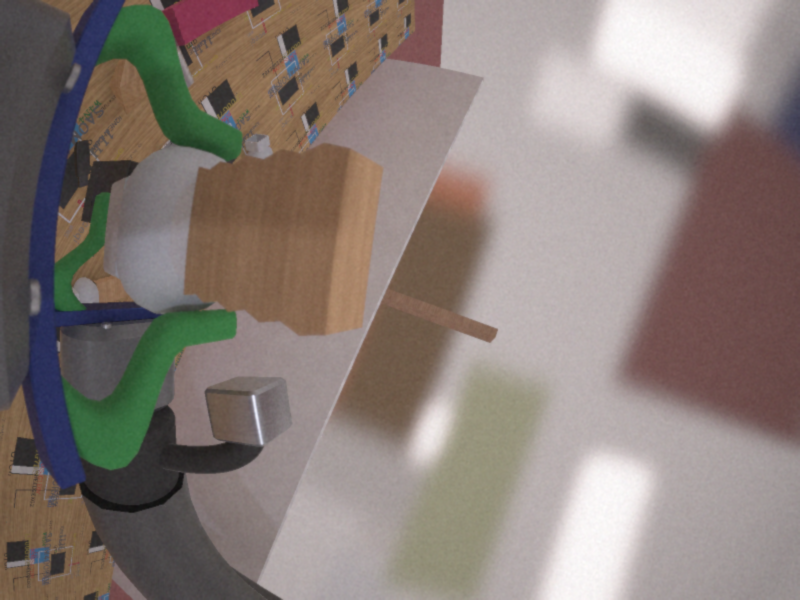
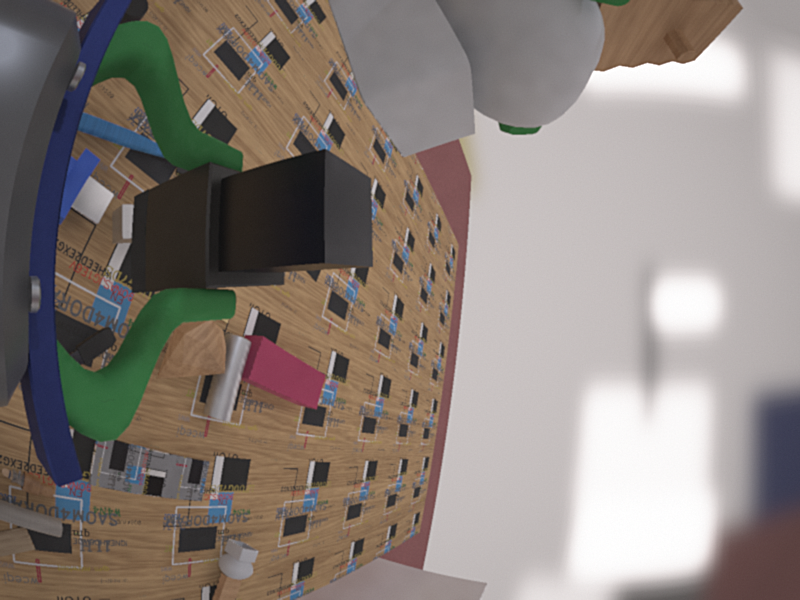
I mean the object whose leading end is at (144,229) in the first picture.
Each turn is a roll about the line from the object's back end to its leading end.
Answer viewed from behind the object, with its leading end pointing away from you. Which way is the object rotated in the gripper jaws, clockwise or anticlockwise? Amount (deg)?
anticlockwise, 1 degree

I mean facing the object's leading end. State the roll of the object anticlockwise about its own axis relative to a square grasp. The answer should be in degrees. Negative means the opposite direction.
-1
